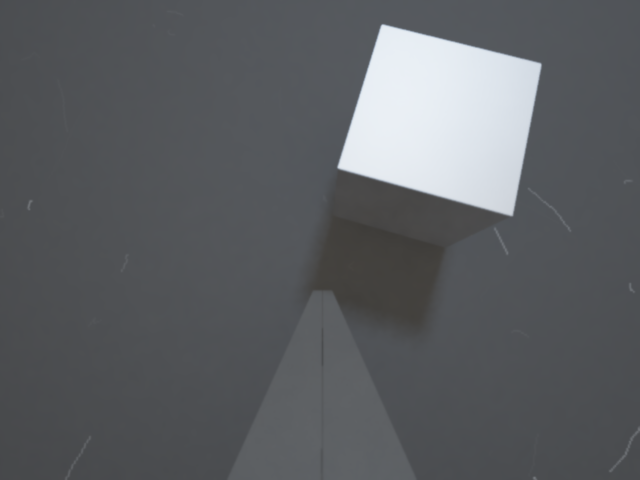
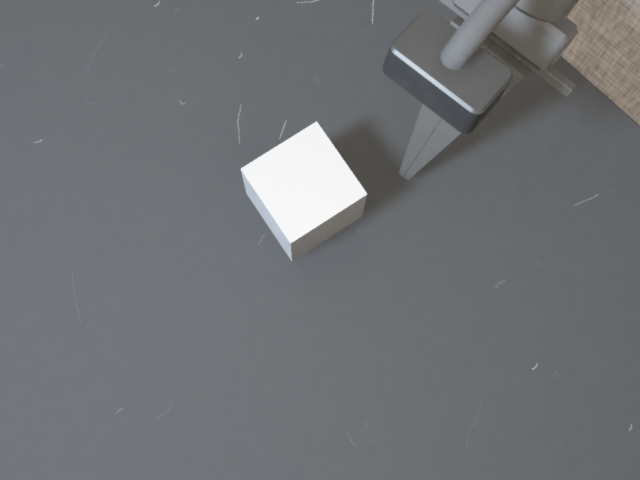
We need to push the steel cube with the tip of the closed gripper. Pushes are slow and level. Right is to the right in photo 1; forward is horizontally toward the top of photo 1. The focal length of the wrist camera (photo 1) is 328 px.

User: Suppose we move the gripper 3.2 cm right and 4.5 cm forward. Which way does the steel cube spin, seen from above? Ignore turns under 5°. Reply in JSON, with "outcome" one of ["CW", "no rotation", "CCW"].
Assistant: {"outcome": "no rotation"}

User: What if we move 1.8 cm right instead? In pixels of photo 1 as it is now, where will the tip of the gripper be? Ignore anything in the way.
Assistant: [363, 294]

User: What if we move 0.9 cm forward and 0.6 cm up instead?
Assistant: [322, 272]

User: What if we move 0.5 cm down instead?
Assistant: [322, 295]
